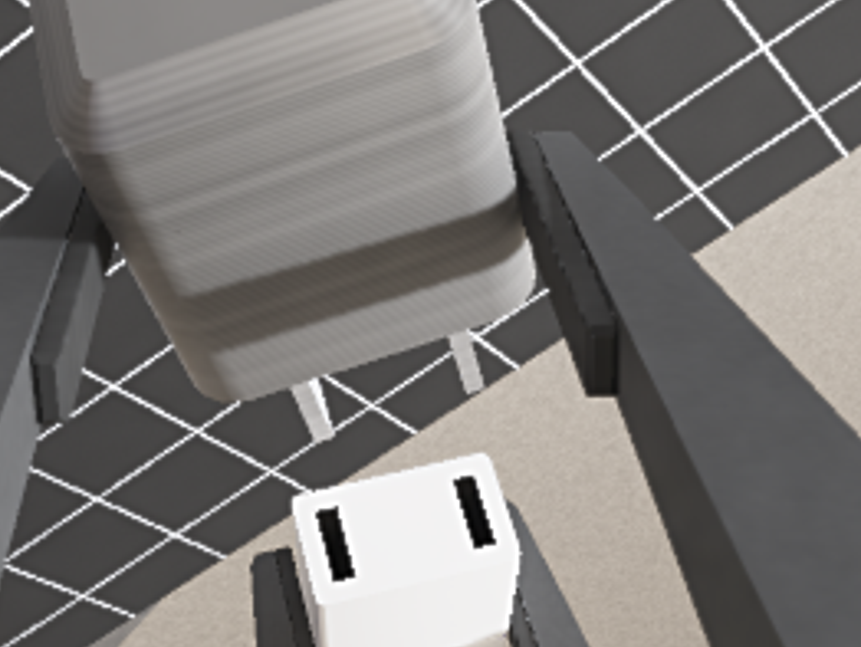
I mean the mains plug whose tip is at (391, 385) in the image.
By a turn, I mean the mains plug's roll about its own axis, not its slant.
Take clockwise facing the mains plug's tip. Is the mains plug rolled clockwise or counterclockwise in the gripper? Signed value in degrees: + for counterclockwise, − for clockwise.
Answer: -11
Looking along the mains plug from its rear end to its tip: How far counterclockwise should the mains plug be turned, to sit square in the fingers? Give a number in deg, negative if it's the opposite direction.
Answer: -11
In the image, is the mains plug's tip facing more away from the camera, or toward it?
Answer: away
